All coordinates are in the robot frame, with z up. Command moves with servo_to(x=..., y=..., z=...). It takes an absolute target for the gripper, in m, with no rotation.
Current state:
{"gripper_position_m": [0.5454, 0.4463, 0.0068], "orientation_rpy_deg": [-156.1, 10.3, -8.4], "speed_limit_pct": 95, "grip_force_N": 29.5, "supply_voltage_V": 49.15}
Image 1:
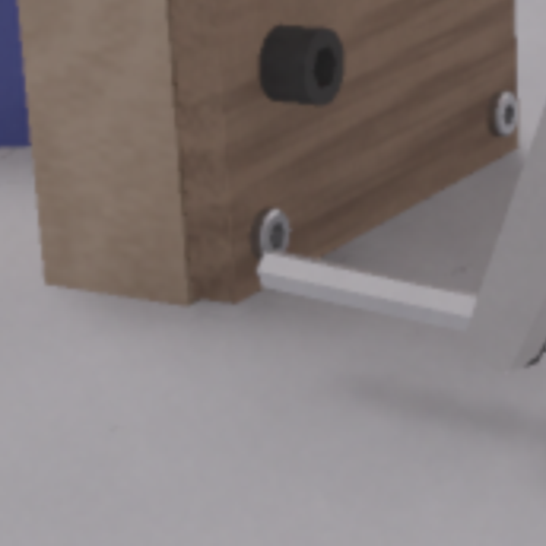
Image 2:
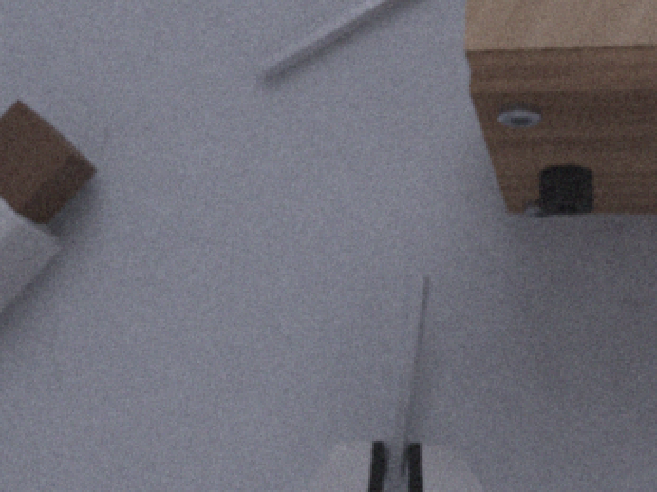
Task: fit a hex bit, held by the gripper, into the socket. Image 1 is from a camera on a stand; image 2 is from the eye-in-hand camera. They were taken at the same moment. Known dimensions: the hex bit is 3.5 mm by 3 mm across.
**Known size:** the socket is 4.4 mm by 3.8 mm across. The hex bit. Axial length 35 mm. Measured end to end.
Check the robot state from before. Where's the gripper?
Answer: [0.5454, 0.4463, 0.0068]
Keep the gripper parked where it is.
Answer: servo_to(x=0.5454, y=0.4463, z=0.0068)
